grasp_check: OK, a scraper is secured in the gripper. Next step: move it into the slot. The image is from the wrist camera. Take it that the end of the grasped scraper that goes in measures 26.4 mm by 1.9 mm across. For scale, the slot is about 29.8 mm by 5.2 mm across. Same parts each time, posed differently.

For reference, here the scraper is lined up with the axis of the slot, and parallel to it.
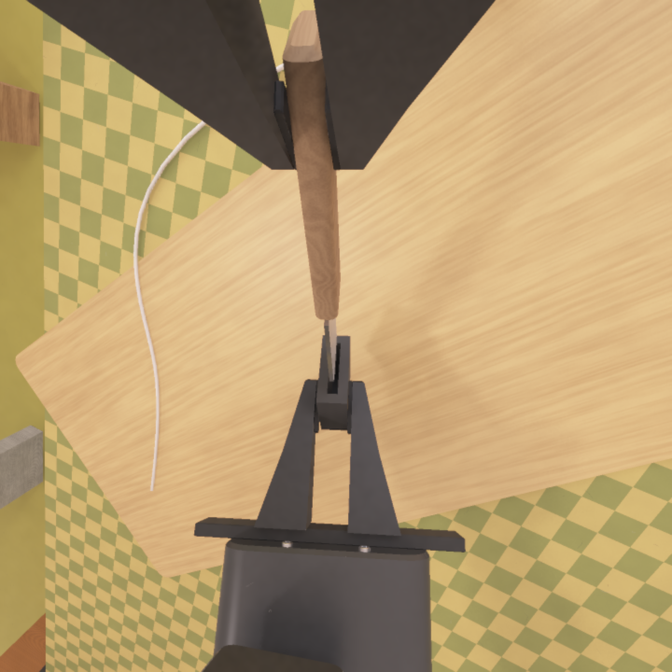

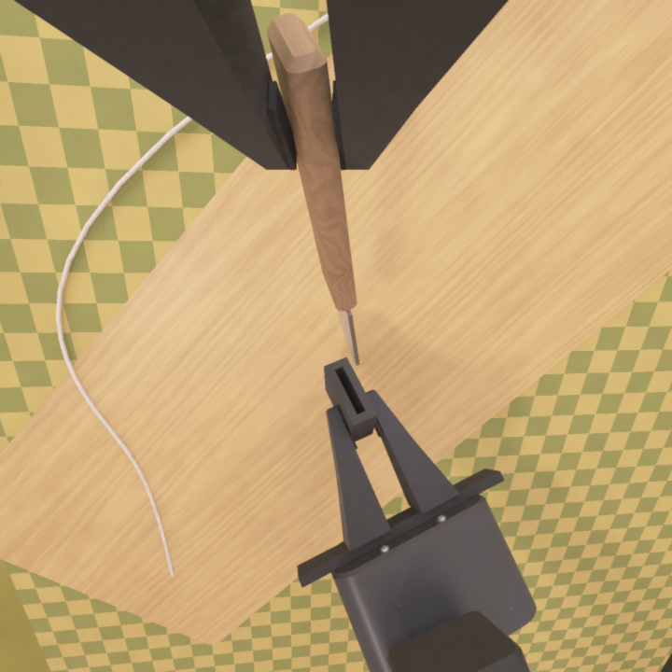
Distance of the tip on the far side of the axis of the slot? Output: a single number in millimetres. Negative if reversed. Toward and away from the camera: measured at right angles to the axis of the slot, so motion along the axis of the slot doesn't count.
9.5
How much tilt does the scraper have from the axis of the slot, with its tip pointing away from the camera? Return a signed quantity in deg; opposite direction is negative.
1

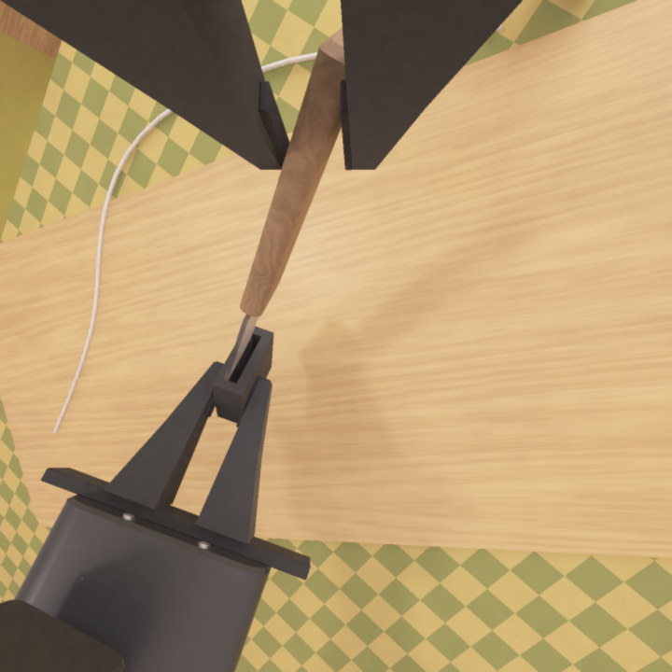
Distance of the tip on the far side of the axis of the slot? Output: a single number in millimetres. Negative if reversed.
-5.7
